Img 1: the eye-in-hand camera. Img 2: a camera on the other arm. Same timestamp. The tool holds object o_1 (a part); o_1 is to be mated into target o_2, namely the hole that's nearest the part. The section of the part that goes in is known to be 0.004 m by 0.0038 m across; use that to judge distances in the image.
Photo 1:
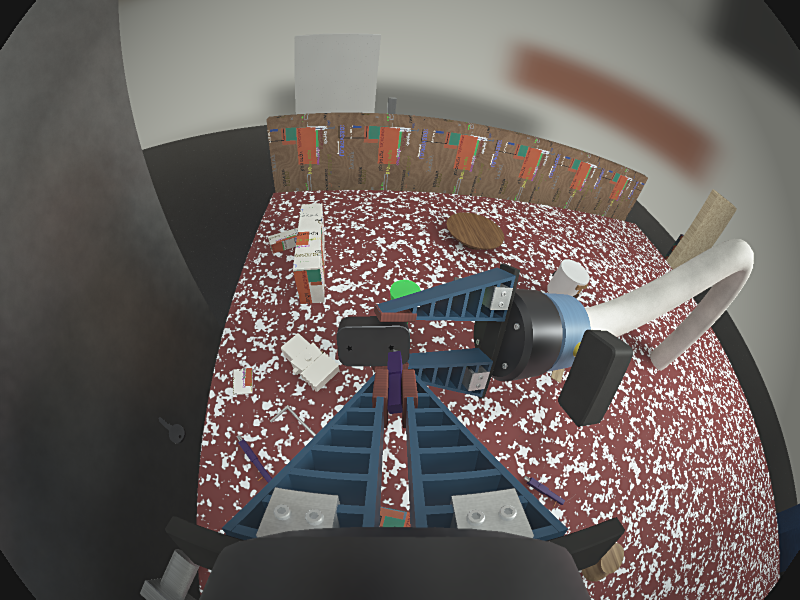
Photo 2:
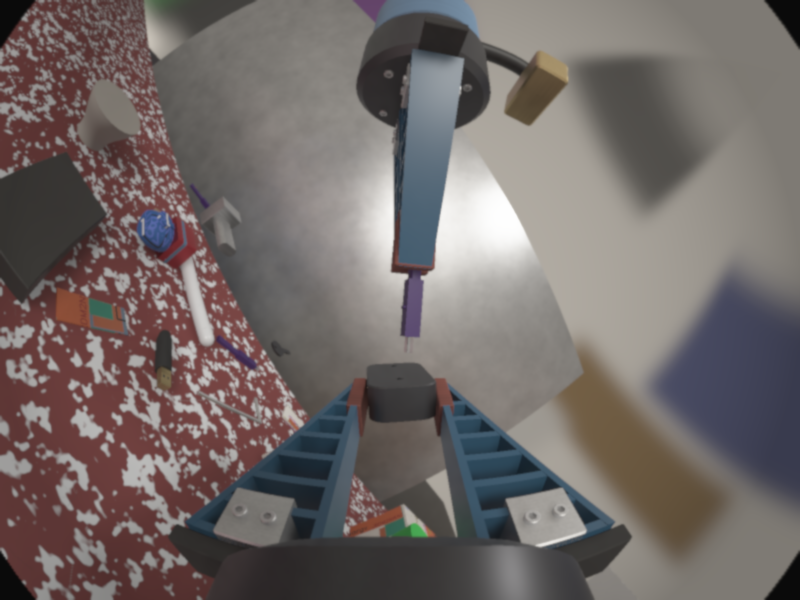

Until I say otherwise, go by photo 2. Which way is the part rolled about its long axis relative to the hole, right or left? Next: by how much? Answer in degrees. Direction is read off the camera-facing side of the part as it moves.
Can't tell exactly from this view: somewhere between 16° left and 22° right. I'd look again from closer, or from another side.
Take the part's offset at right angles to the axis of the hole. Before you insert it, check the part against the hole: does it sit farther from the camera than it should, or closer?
Closer
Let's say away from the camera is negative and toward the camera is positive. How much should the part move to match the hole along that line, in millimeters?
-1.3 mm
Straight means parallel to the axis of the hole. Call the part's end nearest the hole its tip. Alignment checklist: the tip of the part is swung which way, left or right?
left
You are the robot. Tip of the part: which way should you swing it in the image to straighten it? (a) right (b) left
a
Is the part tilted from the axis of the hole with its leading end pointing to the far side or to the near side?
near side
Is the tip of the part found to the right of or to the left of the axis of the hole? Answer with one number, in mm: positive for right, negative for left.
4.3
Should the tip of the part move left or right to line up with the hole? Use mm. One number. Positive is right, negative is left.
-4.3
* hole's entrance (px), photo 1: (391, 347)
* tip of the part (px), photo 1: (395, 351)
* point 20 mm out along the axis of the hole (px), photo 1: (393, 364)
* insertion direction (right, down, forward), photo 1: [-0.08, -0.35, 0.93]
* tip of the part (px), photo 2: (408, 352)
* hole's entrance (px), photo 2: (399, 378)
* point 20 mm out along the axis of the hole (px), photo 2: (398, 334)
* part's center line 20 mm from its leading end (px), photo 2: (412, 307)
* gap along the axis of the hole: 12.2 mm
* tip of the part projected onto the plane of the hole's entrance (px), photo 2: (409, 379)
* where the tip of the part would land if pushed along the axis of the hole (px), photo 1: (394, 342)
